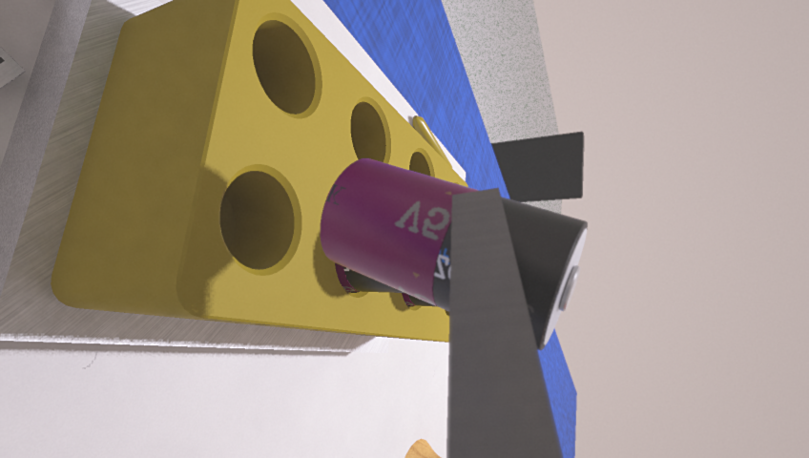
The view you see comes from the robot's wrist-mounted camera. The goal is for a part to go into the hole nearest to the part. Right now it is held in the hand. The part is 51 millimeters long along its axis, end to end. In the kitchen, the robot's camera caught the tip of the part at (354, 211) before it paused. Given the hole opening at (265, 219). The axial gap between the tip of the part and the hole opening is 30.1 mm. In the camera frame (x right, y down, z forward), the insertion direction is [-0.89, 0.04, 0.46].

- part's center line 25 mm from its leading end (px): (448, 244)
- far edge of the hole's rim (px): (298, 217)
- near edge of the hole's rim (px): (224, 222)
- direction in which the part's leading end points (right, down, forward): [-0.85, -0.30, 0.43]
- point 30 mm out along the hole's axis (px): (357, 213)
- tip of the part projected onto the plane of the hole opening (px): (261, 217)
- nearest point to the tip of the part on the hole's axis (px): (357, 213)
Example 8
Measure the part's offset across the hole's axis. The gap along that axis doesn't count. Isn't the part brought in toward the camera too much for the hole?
Yes
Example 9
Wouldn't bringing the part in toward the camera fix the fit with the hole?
No
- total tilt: 20°
